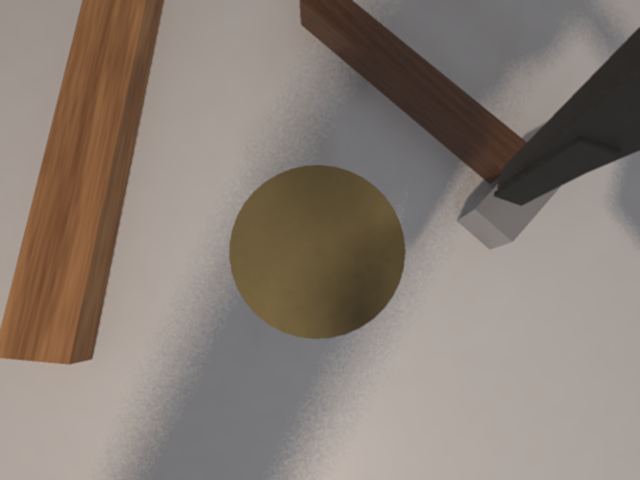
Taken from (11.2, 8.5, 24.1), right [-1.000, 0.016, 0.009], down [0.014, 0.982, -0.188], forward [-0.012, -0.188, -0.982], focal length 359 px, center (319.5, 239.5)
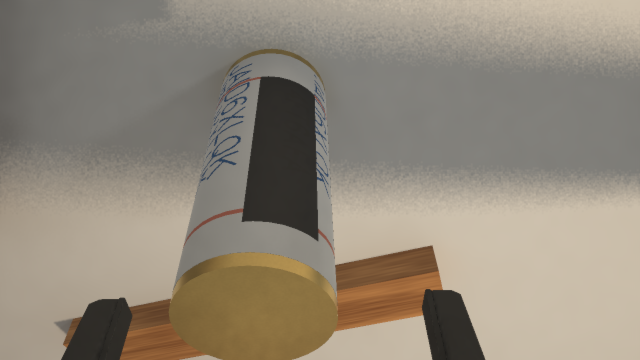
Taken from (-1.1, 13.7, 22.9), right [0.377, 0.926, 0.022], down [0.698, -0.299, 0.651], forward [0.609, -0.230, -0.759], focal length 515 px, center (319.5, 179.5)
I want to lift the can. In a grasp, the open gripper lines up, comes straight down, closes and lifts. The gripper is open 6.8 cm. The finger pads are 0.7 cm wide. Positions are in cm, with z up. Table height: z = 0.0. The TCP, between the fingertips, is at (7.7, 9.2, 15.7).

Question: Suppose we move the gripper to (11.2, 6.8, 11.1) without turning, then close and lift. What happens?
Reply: It's held firmly, and lifts cleanly.

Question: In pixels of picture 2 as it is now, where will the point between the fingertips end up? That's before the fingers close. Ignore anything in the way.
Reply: (260, 265)

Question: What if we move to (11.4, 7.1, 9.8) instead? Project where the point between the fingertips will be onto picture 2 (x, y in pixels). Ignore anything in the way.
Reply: (272, 238)

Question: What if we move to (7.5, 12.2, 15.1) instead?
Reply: (394, 241)

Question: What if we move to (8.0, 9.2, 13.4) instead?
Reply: (283, 236)

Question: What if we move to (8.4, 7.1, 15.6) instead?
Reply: (210, 334)
